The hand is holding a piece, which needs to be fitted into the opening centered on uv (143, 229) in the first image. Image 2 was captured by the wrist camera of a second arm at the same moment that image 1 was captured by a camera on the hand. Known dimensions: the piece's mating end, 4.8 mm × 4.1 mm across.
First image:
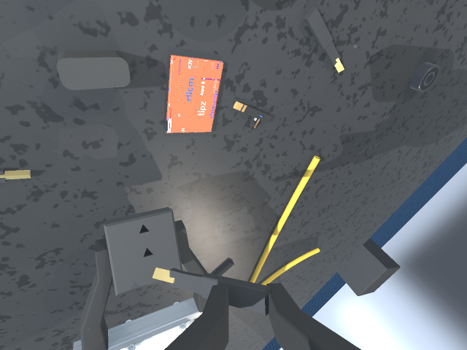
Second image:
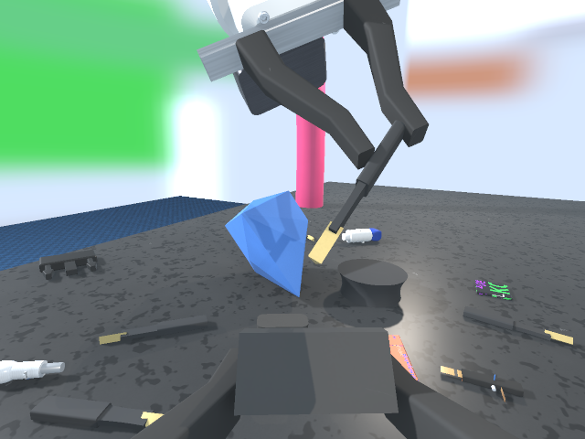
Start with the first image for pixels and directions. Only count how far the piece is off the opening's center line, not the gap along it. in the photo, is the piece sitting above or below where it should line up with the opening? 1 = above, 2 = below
2
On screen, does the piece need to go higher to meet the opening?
Yes
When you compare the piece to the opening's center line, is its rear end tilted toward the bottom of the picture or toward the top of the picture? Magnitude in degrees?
Up, 1.4°
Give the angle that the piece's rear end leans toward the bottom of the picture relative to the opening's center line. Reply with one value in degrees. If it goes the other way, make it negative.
-1.4
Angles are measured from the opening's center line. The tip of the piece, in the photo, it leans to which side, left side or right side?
left
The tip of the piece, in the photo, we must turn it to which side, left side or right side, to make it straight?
right
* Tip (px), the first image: [155, 273]
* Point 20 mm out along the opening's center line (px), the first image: [147, 237]
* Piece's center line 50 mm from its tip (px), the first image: [247, 295]
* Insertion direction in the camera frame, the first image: [-0.41, 0.05, 0.91]
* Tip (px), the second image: [314, 261]
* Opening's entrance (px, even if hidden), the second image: [309, 337]
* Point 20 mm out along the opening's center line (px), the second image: [307, 277]
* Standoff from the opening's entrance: 21 mm
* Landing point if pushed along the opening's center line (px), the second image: [317, 332]
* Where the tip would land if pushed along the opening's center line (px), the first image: [151, 260]
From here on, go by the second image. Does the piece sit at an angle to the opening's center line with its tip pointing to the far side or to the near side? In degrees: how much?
Far side, 2.1°
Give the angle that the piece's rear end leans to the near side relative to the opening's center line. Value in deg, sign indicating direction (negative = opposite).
+2.1
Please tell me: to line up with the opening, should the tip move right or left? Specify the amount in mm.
Left, 3 mm
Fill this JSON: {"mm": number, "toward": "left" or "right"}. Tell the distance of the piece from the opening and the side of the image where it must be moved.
{"mm": 3, "toward": "left"}
